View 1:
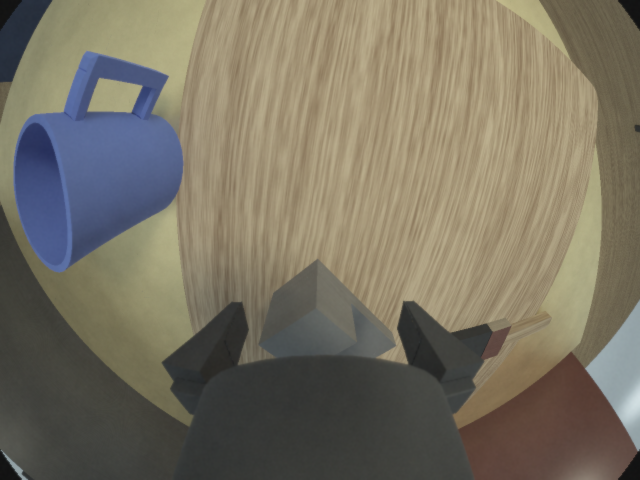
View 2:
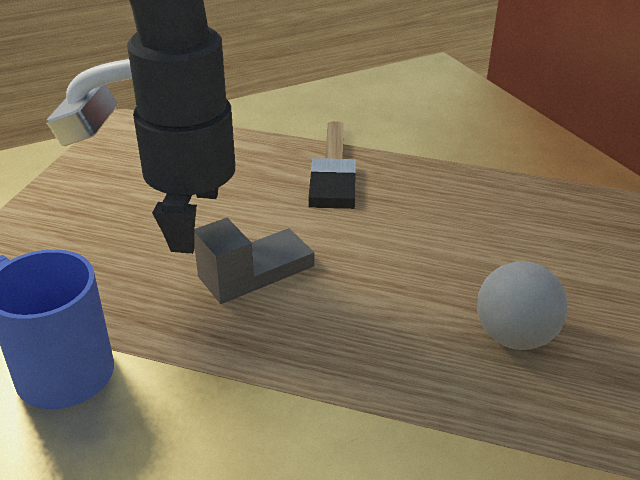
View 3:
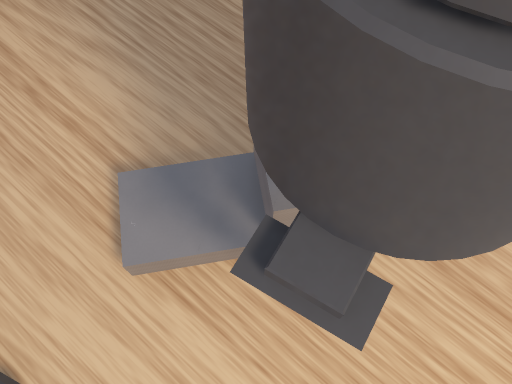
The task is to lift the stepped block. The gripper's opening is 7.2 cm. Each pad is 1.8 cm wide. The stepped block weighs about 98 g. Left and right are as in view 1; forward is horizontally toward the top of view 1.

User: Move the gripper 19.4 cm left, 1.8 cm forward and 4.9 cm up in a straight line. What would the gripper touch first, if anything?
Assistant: Nothing
